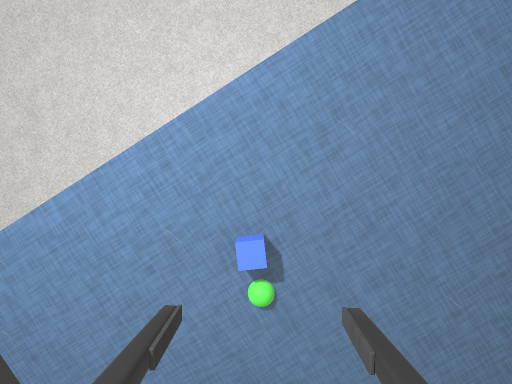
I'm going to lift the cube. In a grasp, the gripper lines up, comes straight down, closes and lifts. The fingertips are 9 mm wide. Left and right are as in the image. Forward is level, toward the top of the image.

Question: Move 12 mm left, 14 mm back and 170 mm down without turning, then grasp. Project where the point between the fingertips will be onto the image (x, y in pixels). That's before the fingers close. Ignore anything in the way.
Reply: [251, 252]

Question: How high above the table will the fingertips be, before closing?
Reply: 11 mm

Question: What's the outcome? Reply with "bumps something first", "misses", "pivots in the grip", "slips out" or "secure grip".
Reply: secure grip
